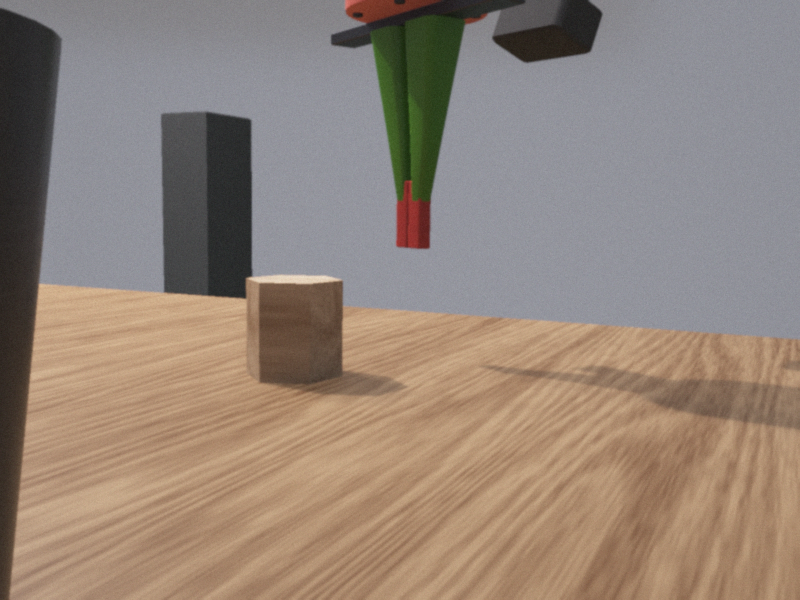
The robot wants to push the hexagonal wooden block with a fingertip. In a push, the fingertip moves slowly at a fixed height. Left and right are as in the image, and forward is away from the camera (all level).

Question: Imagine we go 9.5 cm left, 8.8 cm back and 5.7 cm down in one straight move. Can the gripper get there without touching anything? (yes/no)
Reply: no
